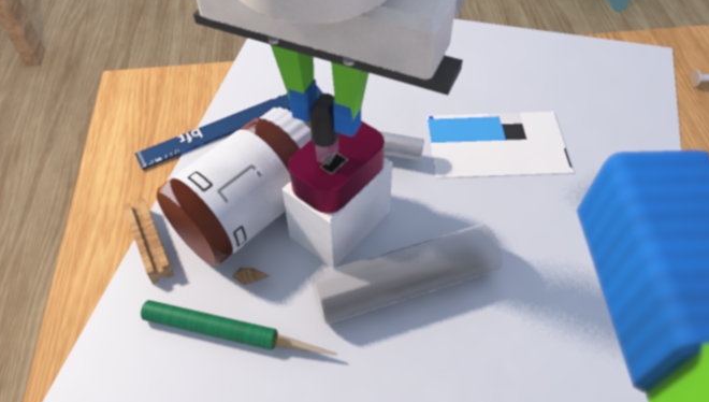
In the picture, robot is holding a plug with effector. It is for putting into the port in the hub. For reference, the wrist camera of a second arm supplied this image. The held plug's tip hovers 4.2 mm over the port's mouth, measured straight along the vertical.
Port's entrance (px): (333, 163)
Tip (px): (327, 155)
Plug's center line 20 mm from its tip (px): (326, 127)
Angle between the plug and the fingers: 0°
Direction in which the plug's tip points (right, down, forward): [0.04, 0.62, 0.78]
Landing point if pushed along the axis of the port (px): (328, 160)
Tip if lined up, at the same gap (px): (333, 157)
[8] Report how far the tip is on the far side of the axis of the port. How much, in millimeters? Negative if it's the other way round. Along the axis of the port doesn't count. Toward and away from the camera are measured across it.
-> 2
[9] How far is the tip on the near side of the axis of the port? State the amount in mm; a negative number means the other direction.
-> -2
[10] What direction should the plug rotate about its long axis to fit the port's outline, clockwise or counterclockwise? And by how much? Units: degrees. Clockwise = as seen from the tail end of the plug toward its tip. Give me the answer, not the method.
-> 16° clockwise
